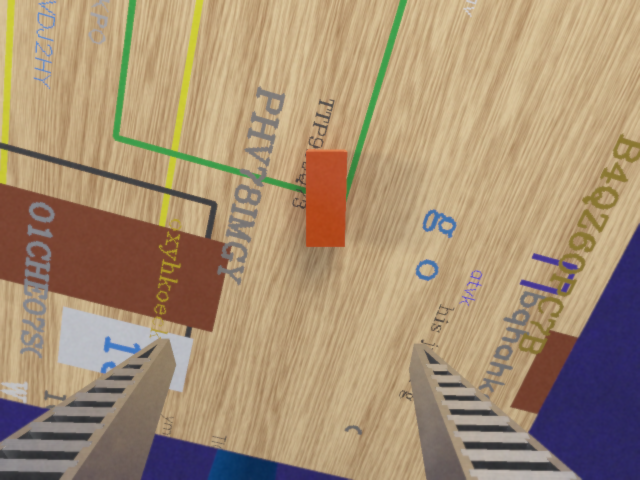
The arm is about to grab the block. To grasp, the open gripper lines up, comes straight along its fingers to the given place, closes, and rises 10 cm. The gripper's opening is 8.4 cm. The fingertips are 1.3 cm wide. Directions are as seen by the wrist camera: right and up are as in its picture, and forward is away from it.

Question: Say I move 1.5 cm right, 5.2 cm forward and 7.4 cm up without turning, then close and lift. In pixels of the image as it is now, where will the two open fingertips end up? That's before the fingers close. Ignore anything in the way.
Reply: (243, 169) and (415, 172)

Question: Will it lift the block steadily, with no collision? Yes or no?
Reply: No

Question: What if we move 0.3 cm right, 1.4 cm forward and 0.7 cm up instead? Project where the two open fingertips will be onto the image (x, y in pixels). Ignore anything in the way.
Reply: (194, 324) and (410, 328)

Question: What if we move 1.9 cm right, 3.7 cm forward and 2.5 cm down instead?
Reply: (247, 383) and (433, 387)

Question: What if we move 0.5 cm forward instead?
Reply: (178, 348) and (408, 352)

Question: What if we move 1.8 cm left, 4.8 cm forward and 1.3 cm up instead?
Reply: (174, 296) and (350, 299)

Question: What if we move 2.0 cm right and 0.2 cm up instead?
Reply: (230, 347) and (469, 352)

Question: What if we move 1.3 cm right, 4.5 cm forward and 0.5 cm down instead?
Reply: (238, 335) and (416, 338)

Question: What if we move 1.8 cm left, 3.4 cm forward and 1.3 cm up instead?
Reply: (161, 300) and (351, 304)
